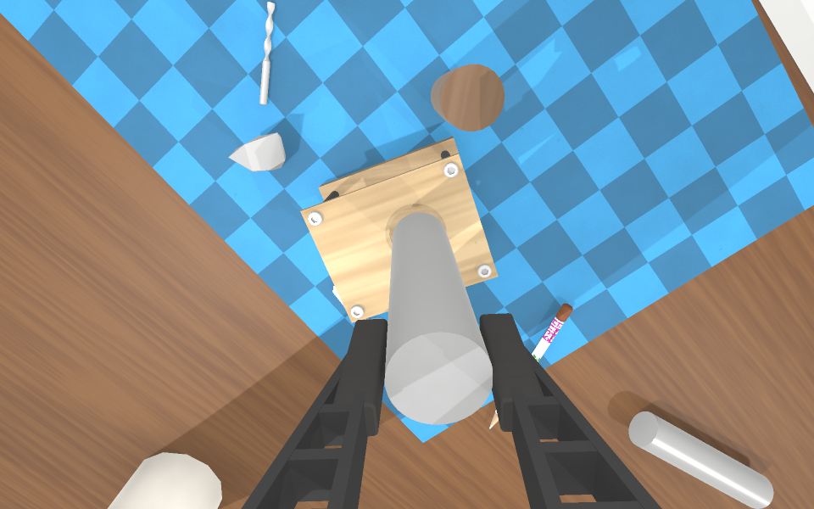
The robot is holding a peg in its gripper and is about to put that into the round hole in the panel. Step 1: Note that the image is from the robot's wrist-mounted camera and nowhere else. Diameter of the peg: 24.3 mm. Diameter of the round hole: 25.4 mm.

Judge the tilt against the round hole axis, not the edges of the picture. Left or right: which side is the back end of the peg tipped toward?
Right
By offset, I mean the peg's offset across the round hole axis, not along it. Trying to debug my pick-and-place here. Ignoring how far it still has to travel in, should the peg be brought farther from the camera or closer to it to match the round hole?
Farther
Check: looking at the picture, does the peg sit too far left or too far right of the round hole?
Too far right
